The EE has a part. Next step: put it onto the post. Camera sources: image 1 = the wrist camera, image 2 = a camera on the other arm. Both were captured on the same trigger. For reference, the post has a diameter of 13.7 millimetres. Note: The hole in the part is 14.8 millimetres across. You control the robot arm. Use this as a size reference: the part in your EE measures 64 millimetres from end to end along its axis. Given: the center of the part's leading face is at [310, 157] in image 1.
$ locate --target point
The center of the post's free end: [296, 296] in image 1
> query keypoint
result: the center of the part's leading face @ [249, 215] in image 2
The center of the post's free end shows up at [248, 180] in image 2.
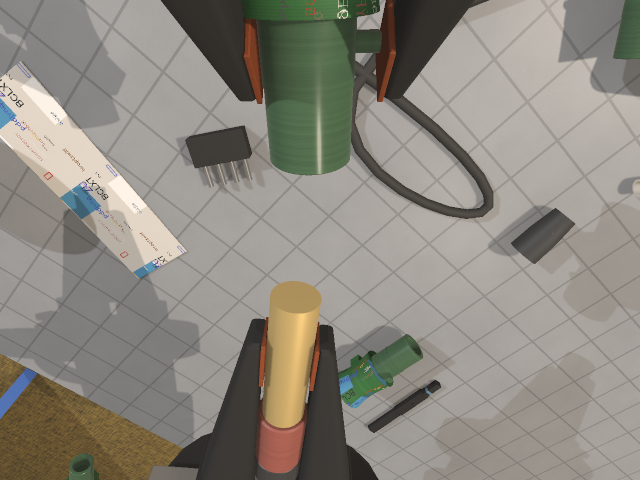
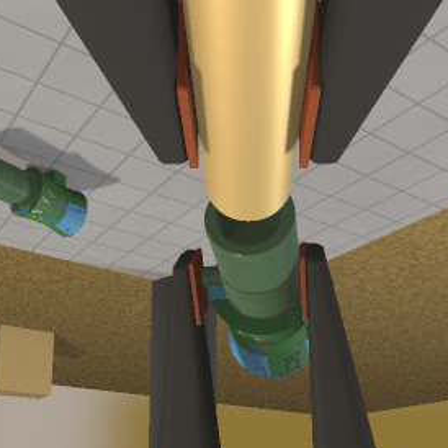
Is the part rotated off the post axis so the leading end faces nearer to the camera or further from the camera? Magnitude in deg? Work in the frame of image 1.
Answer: Further, 6°
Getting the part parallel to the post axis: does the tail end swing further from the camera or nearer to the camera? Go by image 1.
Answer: Further
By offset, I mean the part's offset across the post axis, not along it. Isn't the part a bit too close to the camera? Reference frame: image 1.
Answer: No
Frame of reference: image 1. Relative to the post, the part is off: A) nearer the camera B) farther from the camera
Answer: B
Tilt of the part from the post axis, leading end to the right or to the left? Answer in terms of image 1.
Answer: Right
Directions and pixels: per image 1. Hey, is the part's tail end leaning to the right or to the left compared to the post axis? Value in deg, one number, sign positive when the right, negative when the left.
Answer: -7
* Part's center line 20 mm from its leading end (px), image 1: [308, 71]
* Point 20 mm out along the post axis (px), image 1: [303, 230]
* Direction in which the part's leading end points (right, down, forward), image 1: [0.02, 0.80, 0.60]
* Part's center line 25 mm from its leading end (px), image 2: [261, 271]
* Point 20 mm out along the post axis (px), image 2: [248, 237]
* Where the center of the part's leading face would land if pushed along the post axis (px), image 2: [249, 113]
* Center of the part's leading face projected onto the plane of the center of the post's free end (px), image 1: [297, 270]
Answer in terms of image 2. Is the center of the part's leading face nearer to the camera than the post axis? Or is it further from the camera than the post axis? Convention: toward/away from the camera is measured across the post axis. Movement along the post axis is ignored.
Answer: Further
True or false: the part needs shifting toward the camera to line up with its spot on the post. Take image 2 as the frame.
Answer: True
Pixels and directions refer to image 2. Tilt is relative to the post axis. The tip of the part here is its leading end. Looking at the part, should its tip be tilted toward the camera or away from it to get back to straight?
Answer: toward
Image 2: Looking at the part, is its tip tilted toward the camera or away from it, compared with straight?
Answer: away
